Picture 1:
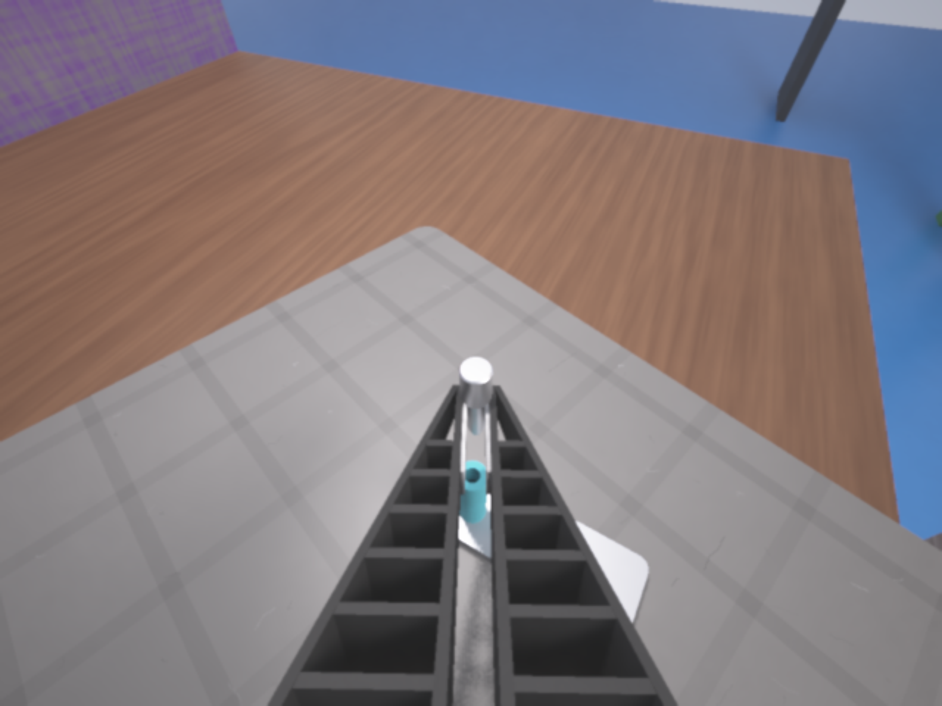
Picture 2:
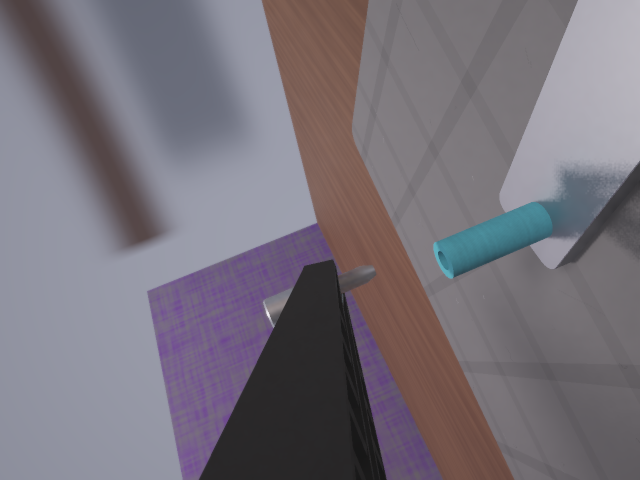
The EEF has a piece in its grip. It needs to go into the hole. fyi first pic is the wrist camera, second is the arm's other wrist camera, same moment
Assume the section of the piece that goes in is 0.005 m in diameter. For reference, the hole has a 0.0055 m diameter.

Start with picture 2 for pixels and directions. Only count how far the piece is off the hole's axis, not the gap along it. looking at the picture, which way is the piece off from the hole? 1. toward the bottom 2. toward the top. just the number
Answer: 2

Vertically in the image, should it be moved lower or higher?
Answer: Lower

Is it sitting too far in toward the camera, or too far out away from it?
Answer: Too far out away from it

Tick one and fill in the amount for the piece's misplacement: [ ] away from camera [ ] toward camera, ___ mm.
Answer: Away from camera, 4.2 mm

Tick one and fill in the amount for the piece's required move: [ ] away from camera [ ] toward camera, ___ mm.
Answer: Toward camera, 4.2 mm
